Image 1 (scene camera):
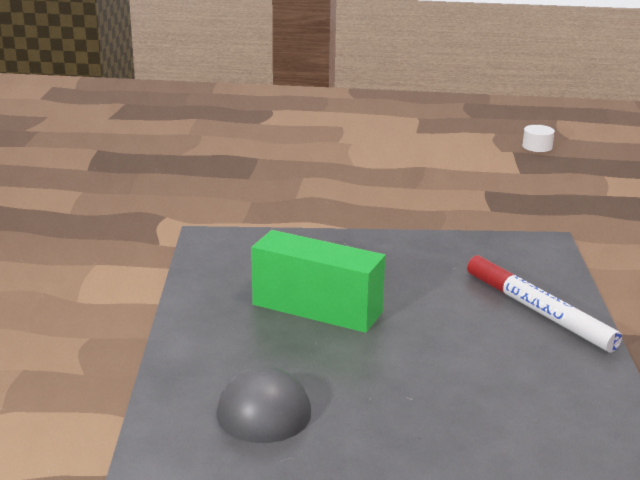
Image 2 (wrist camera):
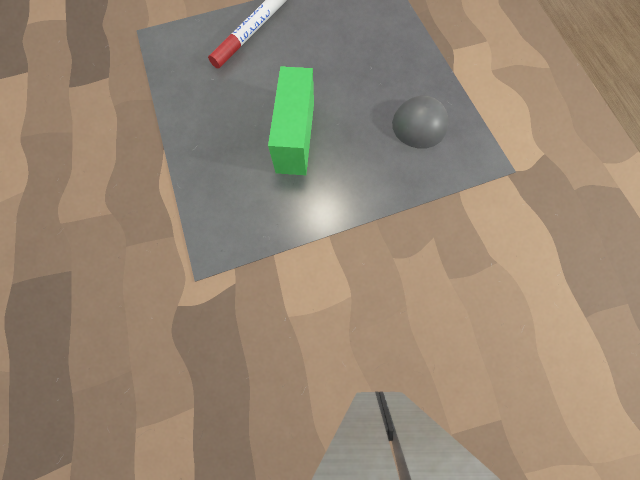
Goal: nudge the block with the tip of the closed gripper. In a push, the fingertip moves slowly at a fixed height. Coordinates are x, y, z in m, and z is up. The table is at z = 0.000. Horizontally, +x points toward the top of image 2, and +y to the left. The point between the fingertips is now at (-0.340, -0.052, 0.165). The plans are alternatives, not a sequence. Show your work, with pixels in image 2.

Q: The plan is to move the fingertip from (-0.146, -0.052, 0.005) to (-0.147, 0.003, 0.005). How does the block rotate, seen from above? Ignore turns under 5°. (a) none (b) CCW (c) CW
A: Center of mass: (293, 122)
Path: (341, 165) to (289, 166)
Looking along the push, its line passes 0.040 m left of the center of mass.
Pushing on the left turns it clockwise.
Answer: c

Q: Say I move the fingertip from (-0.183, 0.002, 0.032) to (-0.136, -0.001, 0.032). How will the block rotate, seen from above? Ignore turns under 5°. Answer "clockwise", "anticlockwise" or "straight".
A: Center of mass: (293, 122)
Path: (286, 184) to (290, 141)
The line of the push goes through the center of mass.
That leaves almost no lever to turn it.
Answer: straight

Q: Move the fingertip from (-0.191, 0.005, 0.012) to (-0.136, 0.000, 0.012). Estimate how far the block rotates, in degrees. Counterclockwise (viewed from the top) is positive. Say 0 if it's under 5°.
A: Center of mass: (293, 122)
Path: (285, 202) to (291, 153)
The line of the push goes through the center of mass.
That leaves almost no lever to turn it.
Answer: 0

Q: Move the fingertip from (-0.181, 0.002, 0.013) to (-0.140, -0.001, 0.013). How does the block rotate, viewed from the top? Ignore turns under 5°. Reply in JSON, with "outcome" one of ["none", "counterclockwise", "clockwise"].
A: Center of mass: (293, 122)
Path: (287, 192) to (292, 155)
Looking along the push, its line passes 0.002 m right of the center of mass.
That leaves almost no lever to turn it.
Answer: {"outcome": "none"}
